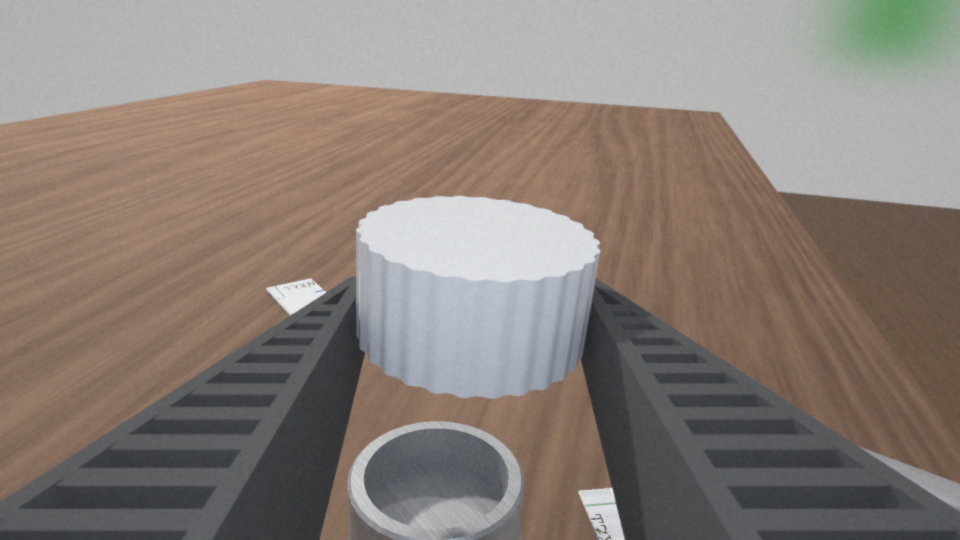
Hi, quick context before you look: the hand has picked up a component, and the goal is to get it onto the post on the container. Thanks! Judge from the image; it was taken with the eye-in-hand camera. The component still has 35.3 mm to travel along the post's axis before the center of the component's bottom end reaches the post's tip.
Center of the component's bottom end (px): (470, 332)
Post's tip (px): (436, 473)
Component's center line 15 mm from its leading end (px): (475, 268)
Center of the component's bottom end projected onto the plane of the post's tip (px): (465, 464)
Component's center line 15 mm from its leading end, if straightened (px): (473, 267)

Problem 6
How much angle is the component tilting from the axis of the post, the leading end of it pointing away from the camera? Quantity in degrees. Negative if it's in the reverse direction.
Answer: 0.4

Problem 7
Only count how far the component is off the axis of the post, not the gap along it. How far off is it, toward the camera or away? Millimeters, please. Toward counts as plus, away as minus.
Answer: -3 mm

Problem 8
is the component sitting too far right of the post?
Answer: yes

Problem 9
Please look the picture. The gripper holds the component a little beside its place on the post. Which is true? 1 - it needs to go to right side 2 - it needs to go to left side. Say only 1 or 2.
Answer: 2

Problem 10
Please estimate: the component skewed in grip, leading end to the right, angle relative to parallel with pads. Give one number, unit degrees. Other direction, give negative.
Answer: -4.3

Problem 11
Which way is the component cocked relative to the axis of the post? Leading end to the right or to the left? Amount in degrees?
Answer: 2.2° left

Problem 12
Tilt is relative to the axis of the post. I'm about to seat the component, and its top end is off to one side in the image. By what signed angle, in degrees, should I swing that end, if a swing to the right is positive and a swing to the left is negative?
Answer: -2.2°
